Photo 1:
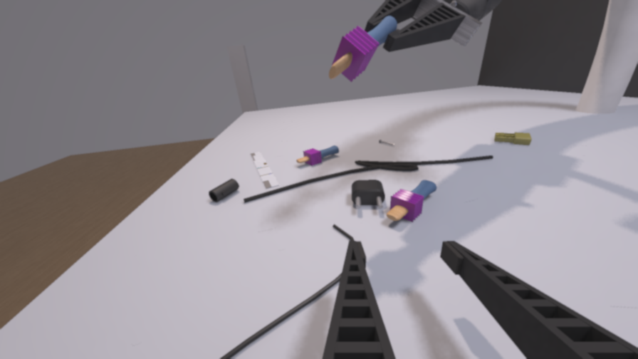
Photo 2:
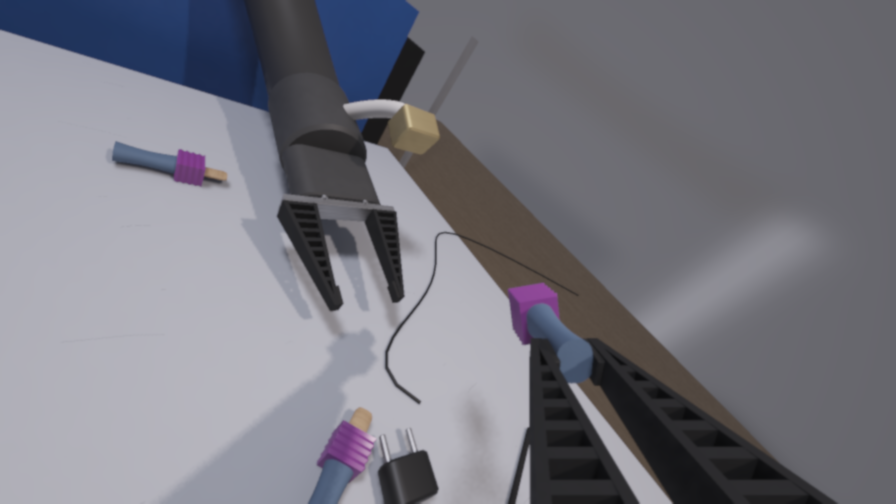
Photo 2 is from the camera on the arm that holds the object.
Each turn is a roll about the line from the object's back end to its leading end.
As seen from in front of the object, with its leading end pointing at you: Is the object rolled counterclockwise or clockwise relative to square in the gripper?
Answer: clockwise
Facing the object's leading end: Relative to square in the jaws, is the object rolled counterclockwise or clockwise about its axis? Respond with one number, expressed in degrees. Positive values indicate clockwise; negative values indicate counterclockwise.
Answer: 9
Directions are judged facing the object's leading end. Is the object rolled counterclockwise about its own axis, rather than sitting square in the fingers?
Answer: no
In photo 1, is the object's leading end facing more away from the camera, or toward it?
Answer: toward
